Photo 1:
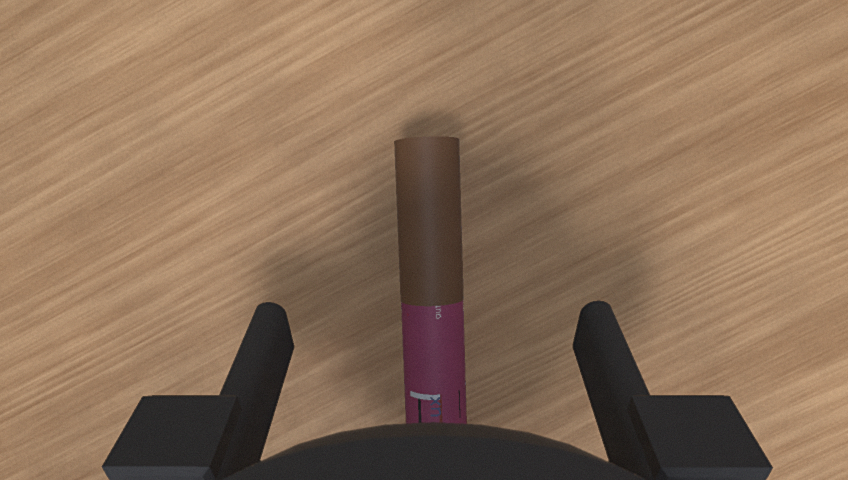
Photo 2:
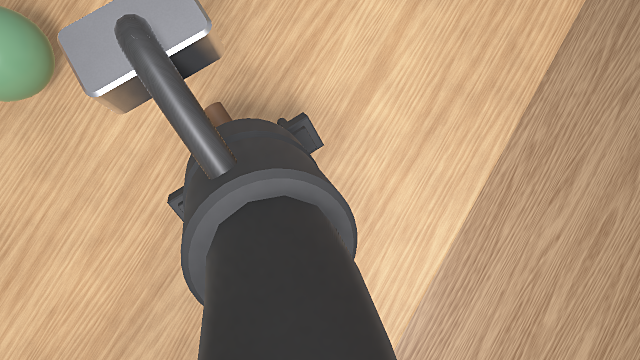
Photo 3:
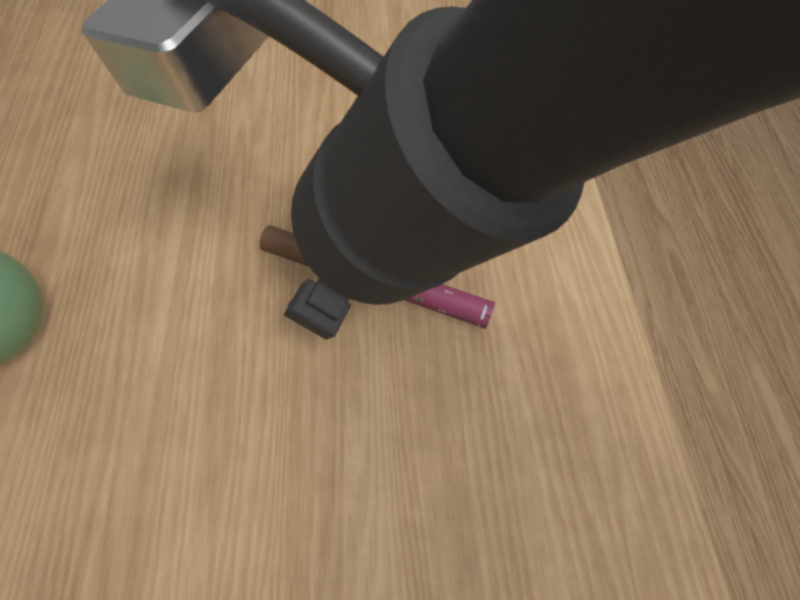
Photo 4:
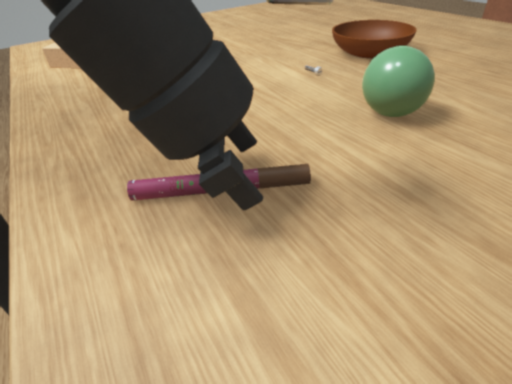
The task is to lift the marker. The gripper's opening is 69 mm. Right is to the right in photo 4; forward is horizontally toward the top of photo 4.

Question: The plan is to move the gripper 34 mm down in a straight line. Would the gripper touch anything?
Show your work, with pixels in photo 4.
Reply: Path of the gripper's tip: (251, 172) to (253, 206)
Height above the table: 15 mm to -20 mm
After 12 mm, a finger hits the table at (242, 162).
Answer: Yes.
